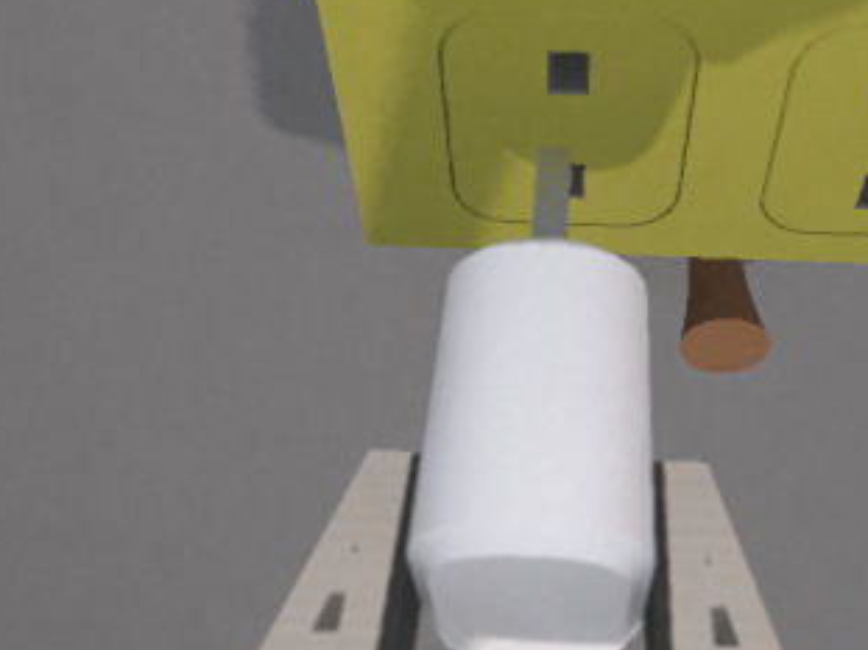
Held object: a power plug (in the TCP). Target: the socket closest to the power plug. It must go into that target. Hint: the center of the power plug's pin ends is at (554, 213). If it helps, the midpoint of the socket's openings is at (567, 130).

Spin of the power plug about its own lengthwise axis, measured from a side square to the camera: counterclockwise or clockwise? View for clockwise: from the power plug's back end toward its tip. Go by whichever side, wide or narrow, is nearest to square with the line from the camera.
Counterclockwise
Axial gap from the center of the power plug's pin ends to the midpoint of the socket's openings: 14 mm
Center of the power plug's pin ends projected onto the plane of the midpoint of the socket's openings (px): (559, 137)

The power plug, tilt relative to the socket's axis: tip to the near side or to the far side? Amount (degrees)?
Near side, 2 deg

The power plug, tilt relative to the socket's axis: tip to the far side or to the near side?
Near side

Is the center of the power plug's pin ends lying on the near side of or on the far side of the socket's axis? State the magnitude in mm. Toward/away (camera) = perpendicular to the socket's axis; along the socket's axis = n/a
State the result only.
Far side, 2 mm
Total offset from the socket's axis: 2 mm
